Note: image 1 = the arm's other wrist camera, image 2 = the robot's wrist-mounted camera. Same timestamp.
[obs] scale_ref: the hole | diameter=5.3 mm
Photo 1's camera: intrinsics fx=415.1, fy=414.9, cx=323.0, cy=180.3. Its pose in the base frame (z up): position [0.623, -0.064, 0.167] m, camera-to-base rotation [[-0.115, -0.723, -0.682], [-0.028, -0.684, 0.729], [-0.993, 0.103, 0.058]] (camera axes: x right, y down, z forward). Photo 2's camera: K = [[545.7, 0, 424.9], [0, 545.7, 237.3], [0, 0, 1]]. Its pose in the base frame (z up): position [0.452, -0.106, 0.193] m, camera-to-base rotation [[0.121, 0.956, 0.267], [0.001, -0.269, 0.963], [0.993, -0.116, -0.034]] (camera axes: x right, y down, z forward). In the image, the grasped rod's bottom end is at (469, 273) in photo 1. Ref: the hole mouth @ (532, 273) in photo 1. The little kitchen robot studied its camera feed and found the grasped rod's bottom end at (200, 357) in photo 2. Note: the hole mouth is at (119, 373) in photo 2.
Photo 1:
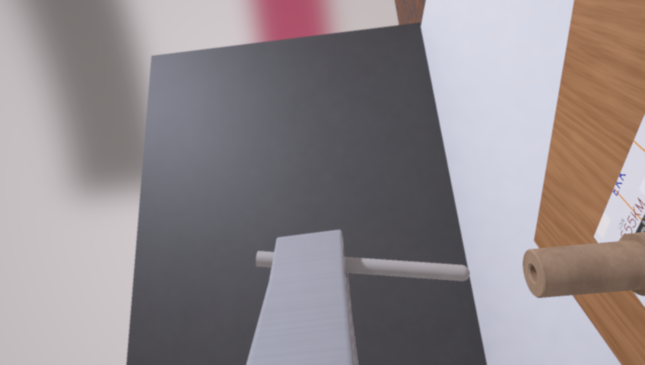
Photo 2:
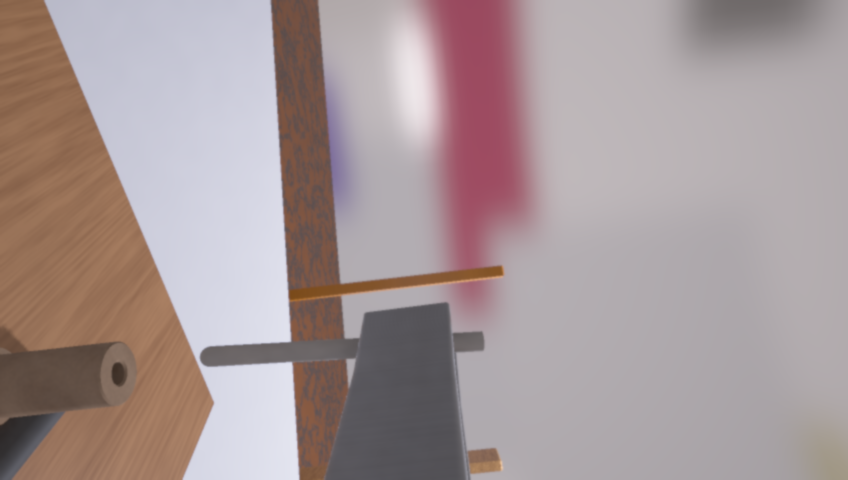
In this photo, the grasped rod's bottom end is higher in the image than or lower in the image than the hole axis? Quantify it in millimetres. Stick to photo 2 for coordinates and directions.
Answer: higher, 1.6 mm
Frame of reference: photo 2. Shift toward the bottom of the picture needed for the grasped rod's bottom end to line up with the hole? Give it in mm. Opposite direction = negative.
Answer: +1.6
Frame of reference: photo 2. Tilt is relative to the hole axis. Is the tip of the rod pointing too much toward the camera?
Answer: Yes
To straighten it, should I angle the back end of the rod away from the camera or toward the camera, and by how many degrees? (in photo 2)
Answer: Toward the camera, 9 degrees
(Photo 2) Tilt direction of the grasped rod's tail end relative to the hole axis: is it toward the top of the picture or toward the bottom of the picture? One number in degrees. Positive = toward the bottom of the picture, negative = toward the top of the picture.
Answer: +3
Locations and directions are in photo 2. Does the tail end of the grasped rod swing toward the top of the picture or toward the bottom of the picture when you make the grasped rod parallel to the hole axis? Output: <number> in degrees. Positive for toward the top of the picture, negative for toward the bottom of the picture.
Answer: +3
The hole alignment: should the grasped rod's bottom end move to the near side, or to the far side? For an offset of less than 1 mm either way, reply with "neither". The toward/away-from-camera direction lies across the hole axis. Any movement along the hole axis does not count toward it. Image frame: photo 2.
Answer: near side
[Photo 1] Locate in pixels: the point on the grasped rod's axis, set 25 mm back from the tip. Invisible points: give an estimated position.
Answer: (389, 267)
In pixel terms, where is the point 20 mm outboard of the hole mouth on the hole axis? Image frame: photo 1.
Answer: (466, 279)
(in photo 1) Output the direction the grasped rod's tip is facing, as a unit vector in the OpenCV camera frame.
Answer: [1.00, 0.06, -0.06]
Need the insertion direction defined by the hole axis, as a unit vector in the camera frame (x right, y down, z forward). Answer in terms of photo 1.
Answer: [0.99, -0.10, -0.06]
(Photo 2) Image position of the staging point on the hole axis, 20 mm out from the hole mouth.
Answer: (203, 363)
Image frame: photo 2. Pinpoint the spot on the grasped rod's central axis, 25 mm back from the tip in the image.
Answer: (307, 351)
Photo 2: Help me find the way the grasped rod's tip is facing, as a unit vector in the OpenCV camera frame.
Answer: [-0.99, 0.04, -0.10]
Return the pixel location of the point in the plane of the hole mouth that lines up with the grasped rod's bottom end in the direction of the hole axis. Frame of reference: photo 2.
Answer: (124, 365)
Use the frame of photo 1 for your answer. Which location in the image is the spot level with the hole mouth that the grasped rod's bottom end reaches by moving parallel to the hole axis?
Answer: (528, 268)
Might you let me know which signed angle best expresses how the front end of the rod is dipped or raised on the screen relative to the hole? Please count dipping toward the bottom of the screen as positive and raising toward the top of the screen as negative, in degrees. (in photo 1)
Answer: +9°
